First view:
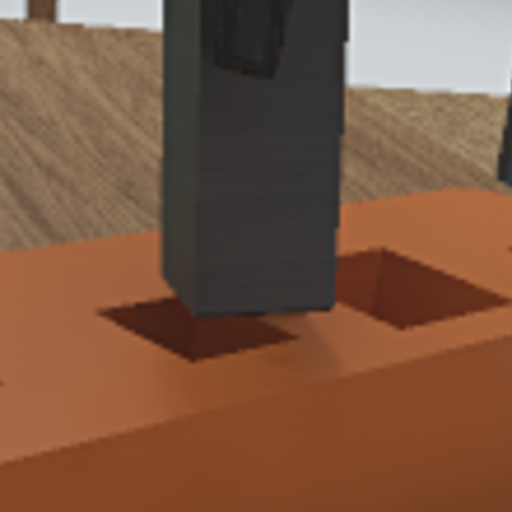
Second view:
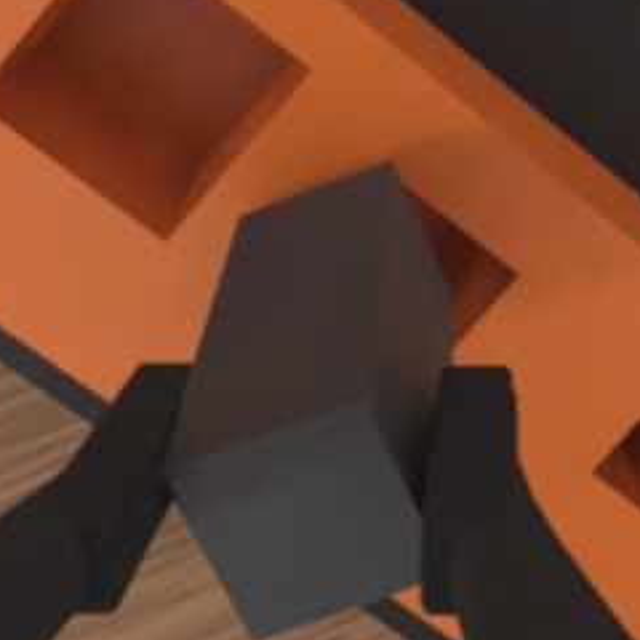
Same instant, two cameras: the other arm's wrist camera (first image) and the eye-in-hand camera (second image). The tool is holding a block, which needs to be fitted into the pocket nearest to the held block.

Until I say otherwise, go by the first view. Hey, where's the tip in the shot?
(244, 296)

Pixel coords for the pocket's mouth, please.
(196, 325)

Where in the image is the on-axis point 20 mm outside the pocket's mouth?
(212, 198)

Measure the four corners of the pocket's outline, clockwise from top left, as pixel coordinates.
(91, 311), (200, 291), (300, 338), (191, 362)

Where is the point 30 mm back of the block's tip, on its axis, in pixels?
(250, 104)

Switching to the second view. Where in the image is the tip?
(347, 252)

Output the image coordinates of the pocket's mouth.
(407, 286)

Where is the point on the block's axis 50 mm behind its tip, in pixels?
(318, 473)

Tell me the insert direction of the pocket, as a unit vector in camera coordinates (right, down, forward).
[-0.10, -0.24, 0.97]

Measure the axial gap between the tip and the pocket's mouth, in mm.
3.0 mm

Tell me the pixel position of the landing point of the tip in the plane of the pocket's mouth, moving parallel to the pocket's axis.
(348, 245)

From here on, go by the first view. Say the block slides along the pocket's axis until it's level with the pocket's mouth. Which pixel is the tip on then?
(242, 314)

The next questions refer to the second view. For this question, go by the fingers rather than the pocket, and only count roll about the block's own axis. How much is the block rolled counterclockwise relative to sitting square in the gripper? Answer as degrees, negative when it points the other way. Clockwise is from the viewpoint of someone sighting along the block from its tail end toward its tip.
21

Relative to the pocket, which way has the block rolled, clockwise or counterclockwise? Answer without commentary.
clockwise

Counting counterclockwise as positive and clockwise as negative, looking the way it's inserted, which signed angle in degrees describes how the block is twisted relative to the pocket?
-28°

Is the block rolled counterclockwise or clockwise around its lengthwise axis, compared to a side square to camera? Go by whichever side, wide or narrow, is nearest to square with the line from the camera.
counterclockwise

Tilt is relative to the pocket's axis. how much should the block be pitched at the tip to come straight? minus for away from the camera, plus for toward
-6°

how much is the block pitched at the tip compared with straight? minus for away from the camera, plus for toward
+6°

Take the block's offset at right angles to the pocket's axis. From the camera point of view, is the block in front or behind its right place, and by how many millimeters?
In front, 6.0 mm

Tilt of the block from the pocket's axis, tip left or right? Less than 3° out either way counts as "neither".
neither

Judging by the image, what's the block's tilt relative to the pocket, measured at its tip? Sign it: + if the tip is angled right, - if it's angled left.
2°
